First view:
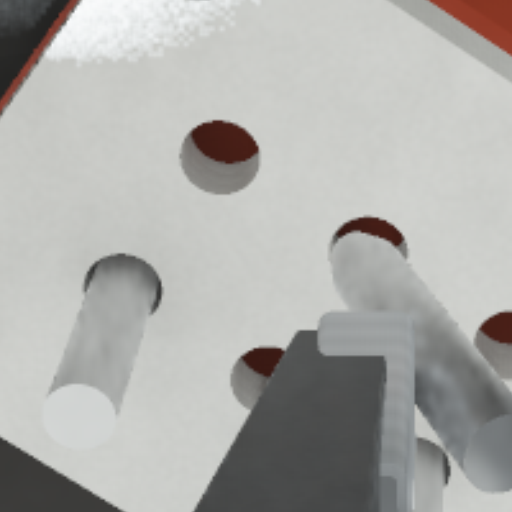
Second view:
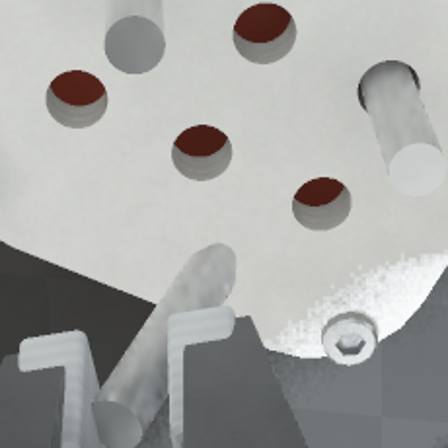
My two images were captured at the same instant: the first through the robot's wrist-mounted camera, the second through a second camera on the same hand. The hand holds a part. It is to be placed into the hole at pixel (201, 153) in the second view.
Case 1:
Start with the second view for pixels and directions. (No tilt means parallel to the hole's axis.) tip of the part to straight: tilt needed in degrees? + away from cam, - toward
+2°
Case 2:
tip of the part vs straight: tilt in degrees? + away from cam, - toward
-2°
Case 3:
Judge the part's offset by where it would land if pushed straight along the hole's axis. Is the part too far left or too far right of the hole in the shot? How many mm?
Right, 1.0 mm
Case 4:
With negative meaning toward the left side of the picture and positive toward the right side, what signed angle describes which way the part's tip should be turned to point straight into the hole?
-22°
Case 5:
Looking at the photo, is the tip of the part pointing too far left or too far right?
It's pointing too far right.
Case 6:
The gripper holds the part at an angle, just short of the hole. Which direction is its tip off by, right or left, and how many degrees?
Right, 22 degrees
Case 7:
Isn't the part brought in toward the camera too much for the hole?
No
